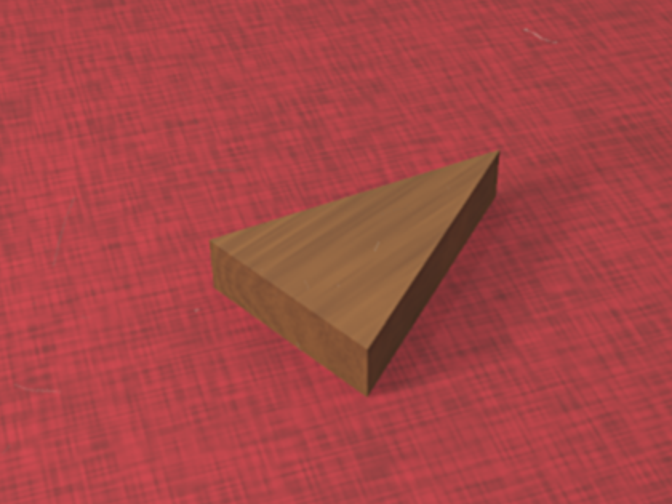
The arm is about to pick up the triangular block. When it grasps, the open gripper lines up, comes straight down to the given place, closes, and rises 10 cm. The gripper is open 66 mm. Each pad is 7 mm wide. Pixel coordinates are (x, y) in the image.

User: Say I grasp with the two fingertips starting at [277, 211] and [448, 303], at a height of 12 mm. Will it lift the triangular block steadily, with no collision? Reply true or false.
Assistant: true
